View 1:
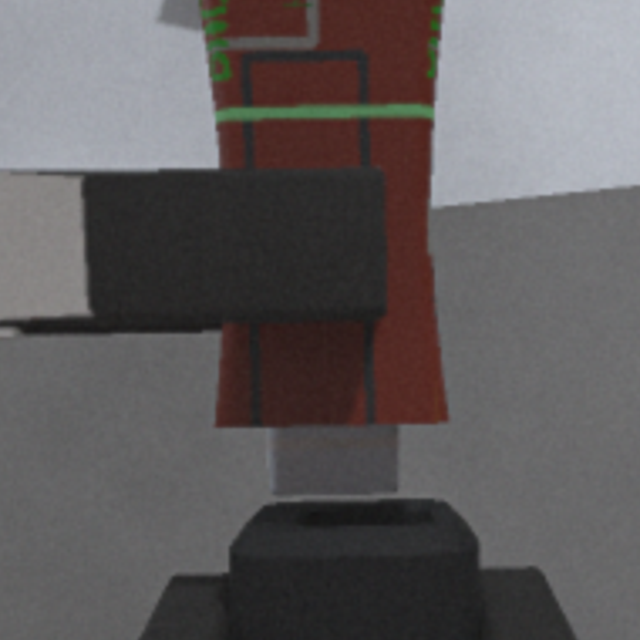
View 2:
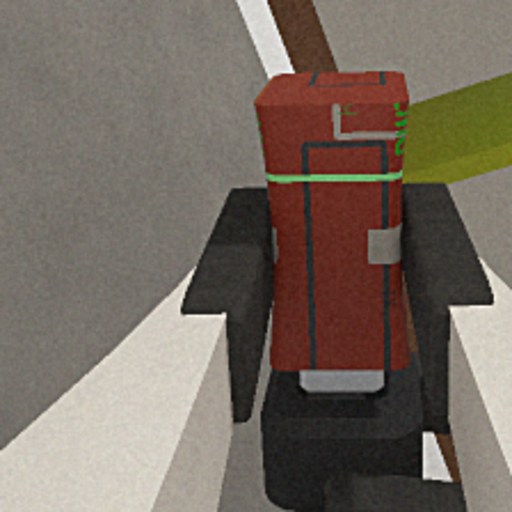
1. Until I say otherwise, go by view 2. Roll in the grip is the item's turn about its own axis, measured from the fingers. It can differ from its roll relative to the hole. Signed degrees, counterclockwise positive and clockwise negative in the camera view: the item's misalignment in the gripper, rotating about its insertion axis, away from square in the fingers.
-3°
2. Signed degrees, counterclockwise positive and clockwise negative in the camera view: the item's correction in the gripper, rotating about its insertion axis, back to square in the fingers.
3°
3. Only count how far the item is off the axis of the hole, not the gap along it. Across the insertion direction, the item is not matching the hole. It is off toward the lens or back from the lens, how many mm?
Toward the lens, 4 mm.
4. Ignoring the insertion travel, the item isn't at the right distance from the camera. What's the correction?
Move it farther from the camera.
